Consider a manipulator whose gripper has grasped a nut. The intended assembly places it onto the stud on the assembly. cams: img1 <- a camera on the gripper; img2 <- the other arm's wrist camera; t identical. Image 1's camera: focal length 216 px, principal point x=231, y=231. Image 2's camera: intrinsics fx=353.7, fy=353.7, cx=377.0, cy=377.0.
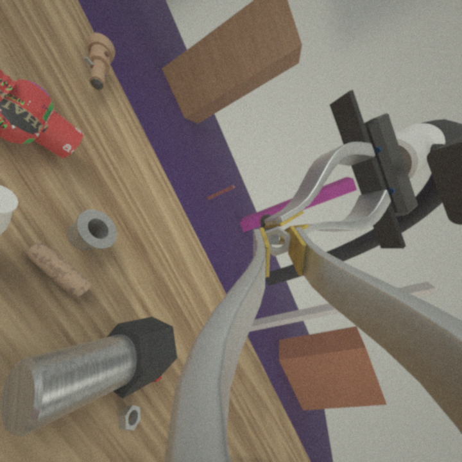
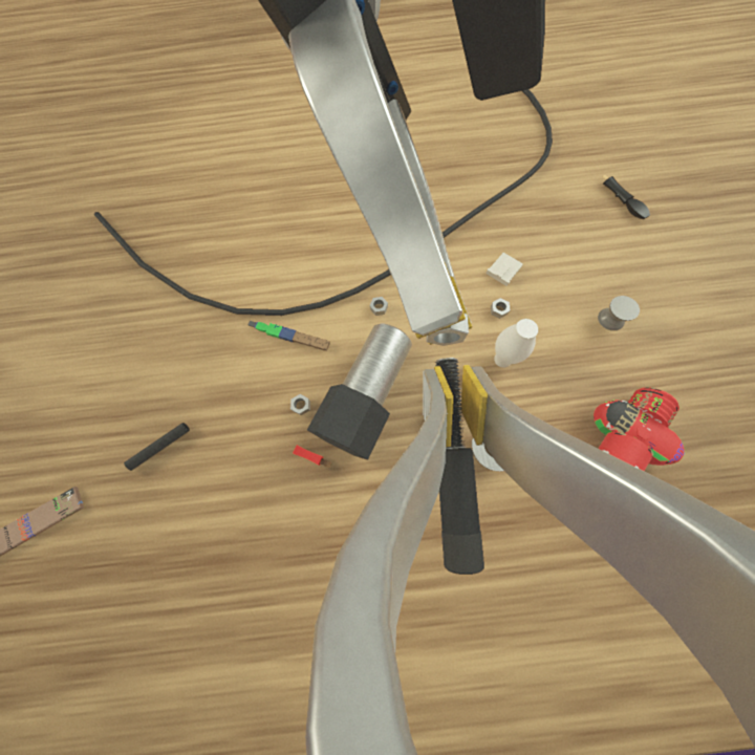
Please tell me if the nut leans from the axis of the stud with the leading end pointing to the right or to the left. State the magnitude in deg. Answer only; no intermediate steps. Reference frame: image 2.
left, 1 degree

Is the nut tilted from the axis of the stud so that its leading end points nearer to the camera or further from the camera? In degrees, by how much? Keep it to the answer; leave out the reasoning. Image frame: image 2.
nearer, 7 degrees

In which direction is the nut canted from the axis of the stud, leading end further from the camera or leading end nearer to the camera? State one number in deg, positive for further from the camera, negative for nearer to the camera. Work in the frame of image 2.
-7

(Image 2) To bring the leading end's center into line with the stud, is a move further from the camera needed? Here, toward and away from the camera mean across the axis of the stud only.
yes
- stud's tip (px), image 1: x=272, y=238
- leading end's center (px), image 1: x=276, y=239
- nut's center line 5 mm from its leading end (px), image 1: x=276, y=241
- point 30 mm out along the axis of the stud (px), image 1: x=278, y=254
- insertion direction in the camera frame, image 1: [0.11, -0.20, 0.97]
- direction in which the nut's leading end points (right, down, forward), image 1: [0.23, -0.20, 0.95]
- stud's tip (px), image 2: x=446, y=360
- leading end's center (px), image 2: x=446, y=338
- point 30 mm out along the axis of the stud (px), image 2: x=439, y=276
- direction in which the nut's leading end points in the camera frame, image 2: [0.00, 0.96, -0.29]
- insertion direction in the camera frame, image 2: [0.05, 0.98, -0.18]
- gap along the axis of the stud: 7.1 mm
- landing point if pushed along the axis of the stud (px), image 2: x=448, y=358
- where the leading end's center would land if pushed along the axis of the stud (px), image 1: x=275, y=236
